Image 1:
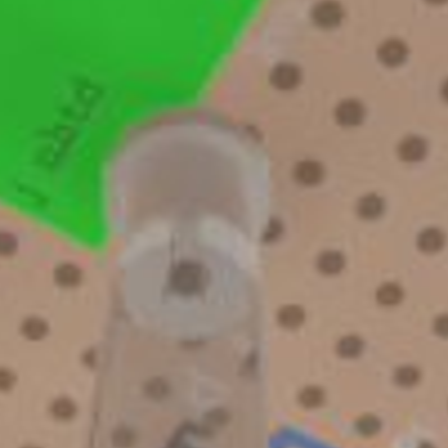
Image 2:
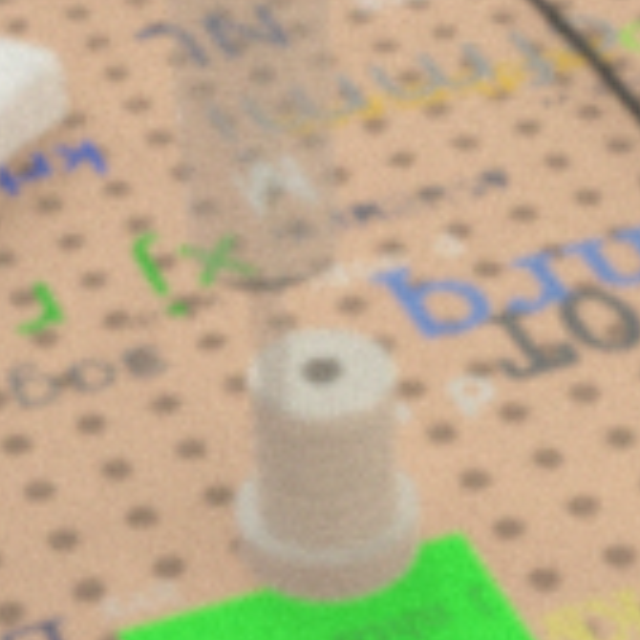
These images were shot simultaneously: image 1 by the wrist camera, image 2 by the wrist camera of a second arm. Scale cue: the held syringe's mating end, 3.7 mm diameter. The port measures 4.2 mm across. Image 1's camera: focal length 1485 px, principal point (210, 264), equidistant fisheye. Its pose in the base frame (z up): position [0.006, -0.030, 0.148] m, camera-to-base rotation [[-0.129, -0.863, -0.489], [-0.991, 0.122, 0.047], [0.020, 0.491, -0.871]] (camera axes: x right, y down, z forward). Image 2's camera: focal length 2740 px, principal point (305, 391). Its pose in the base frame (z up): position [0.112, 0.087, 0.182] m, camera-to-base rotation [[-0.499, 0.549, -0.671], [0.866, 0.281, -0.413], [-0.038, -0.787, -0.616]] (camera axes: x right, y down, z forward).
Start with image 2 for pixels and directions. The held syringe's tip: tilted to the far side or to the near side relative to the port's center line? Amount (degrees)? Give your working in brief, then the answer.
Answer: If it were straight, the held syringe would be seen about 52° from end-on
It's seen about 48° from end-on
Its rear end leans 52 - 48 = 4° to the near side, so its tip points to the far side
=> Far side, 4°
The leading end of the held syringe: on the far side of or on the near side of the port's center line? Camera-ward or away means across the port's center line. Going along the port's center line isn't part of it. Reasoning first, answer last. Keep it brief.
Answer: Image 2: tip at (274, 399), port at (321, 370)
Image 1: tip at (189, 219), port at (187, 278)
Let g be the gap along the axis, d the offset away from image 2's camera, and s the offset to the right in image 2
s ≈ -4.6 mm
In image 2 it looks -2.5 mm out along the axis: 0.79 g + 0.61 d + 0.01 s = -2.5
In image 1 it looks 0.2 mm across the axis (right is positive): 0.63 d - 0.78 s = 0.2
Solving: g = 1.0 mm, d = -5.4 mm
=> Near side
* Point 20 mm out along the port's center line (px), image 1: (189, 394)
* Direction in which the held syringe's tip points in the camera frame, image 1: [0.01, -0.45, 0.90]
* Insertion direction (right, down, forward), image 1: [-0.02, -0.49, 0.87]
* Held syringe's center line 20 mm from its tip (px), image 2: (262, 232)
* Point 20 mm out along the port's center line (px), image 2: (313, 197)
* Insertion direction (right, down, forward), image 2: [0.04, 0.79, 0.62]
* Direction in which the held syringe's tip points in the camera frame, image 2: [0.04, 0.75, 0.66]
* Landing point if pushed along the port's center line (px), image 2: (274, 407)
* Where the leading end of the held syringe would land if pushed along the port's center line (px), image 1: (189, 215)
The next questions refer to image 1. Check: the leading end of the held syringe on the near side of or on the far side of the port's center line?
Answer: Near side
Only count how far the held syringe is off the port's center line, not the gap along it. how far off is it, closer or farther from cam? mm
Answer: closer, 7.0 mm
